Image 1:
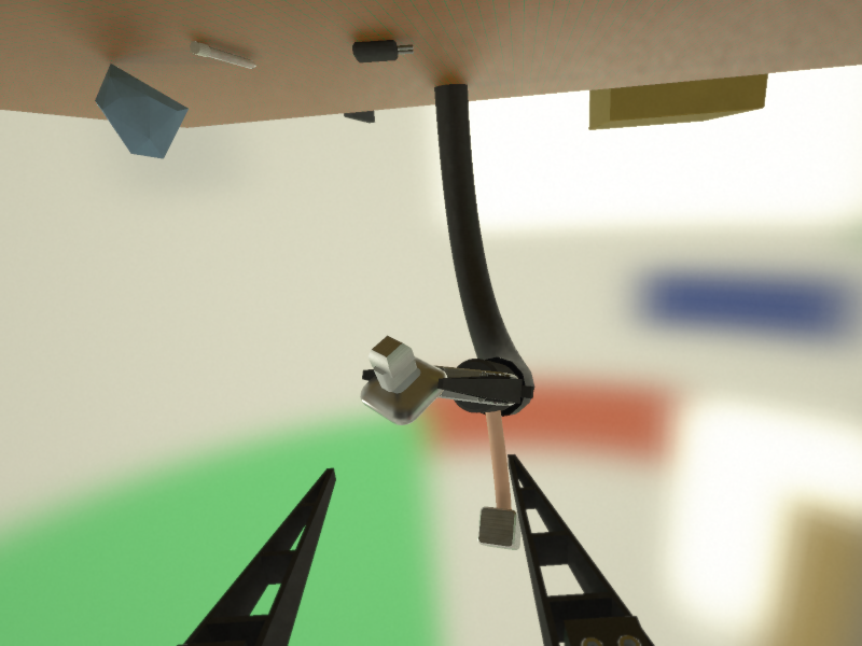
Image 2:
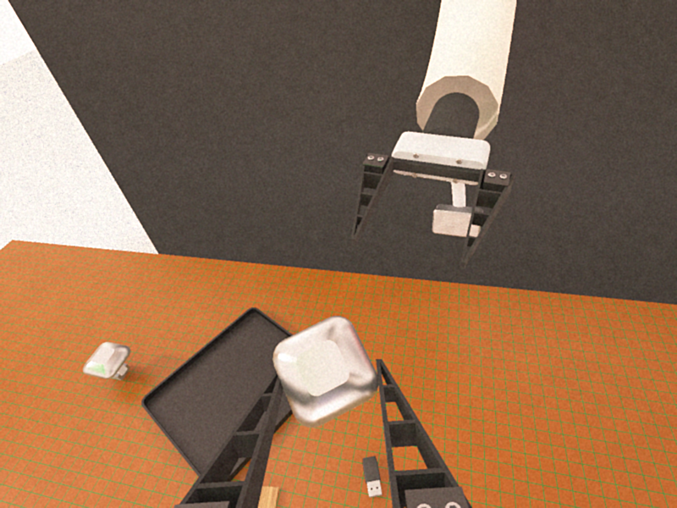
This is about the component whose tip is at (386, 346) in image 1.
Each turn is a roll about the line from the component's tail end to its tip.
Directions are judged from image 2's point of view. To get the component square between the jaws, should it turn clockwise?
Yes
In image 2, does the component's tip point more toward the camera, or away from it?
Away
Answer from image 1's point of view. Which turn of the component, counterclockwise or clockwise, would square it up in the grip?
Counterclockwise
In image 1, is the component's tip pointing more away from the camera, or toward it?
Toward
